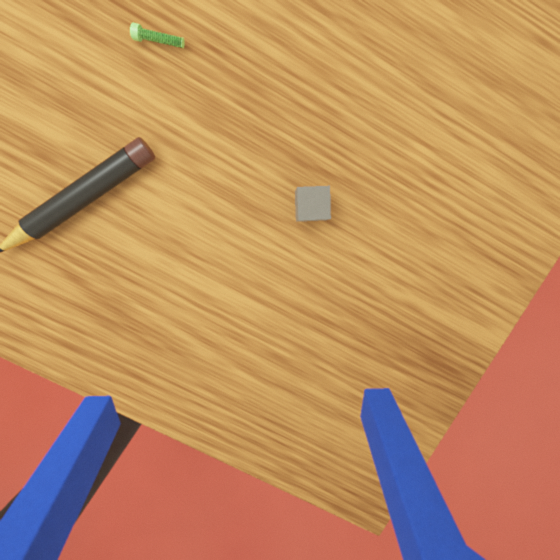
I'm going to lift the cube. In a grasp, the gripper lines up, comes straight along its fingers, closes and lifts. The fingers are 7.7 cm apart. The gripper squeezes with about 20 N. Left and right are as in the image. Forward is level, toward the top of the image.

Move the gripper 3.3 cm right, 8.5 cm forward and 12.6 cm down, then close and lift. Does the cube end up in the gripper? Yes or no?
Yes
